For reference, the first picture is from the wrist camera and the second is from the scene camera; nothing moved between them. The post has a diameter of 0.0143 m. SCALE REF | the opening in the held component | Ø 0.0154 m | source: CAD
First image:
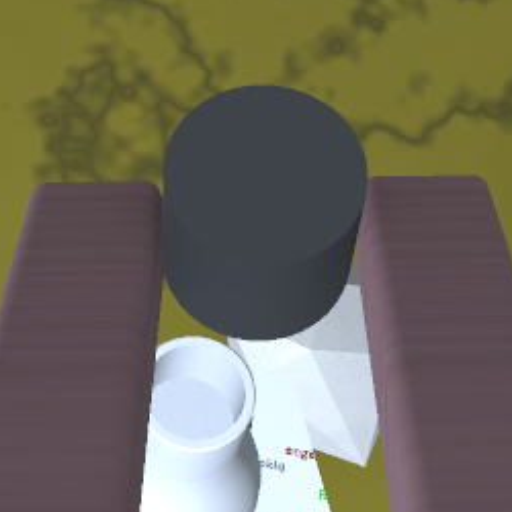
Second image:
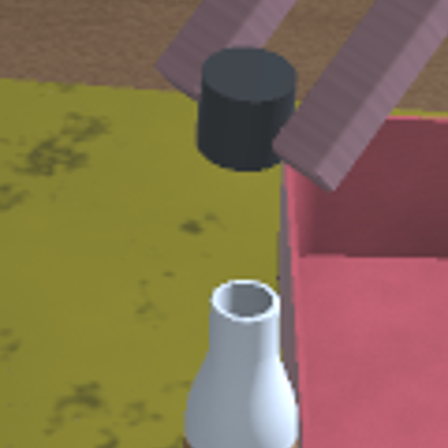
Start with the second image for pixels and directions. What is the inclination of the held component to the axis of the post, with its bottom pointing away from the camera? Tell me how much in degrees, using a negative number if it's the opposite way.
+4
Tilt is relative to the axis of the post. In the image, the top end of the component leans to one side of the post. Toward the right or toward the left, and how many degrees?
Toward the right, 3°
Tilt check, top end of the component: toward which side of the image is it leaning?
Right
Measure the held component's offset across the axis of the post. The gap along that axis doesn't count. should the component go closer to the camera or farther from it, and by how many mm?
closer to the camera, 1.1 mm
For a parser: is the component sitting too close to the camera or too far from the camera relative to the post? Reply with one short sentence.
It is too far from the camera.
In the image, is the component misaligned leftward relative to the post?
Yes
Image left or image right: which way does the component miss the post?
Image left
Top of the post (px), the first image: [195, 391]
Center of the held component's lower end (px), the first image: [256, 254]
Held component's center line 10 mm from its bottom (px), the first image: [261, 208]
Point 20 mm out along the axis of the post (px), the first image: [216, 323]
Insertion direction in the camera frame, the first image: [-0.13, 0.50, 0.85]
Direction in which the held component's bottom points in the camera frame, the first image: [-0.04, 0.52, 0.85]
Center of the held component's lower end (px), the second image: [242, 144]
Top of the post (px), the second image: [245, 299]
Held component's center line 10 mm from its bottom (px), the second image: [246, 103]
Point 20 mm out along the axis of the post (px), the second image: [247, 218]
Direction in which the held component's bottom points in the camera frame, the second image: [-0.06, 0.87, 0.48]
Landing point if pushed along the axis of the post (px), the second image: [237, 296]
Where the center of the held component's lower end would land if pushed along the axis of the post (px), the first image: [211, 390]
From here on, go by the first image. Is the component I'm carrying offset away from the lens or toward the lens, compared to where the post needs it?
It's offset away from the lens.
